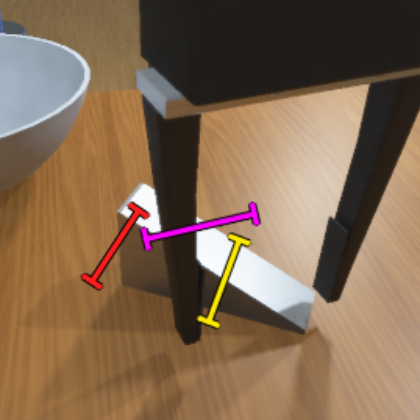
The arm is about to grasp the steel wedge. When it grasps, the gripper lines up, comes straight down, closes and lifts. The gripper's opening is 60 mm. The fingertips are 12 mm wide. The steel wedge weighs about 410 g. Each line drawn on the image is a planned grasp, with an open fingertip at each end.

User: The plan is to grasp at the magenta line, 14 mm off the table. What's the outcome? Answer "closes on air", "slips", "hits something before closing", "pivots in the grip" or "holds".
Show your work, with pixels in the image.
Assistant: Open fingertips: [146, 239] and [254, 213]
Way in: a finger hits the steel wedge at [141, 187].
Answer: hits something before closing
